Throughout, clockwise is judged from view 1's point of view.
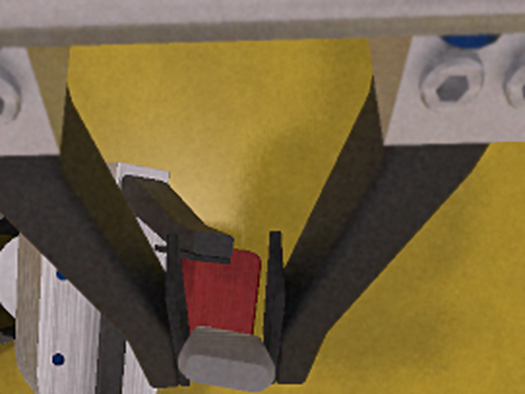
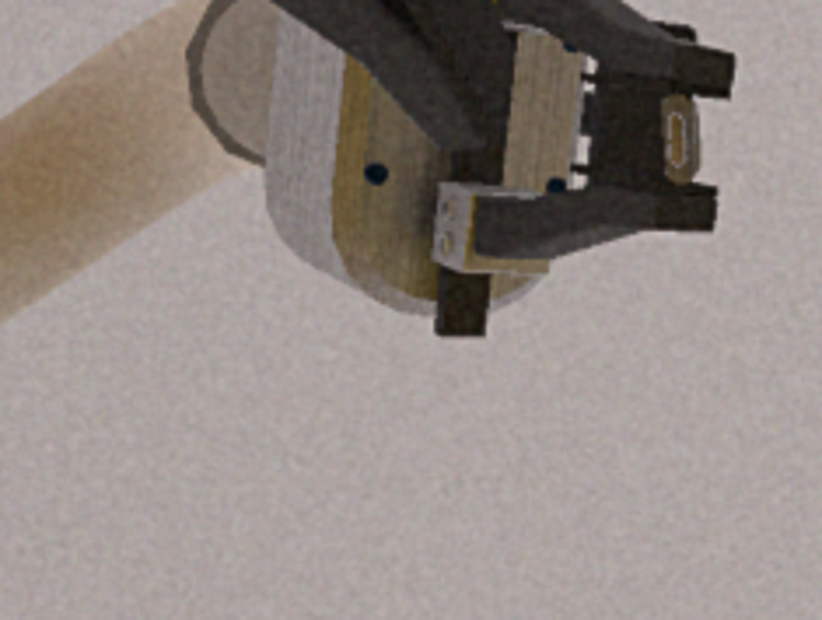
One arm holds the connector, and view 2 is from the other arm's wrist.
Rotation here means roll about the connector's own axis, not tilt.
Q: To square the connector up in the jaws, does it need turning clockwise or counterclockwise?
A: Counterclockwise

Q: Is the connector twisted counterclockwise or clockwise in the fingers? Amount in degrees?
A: 11° clockwise
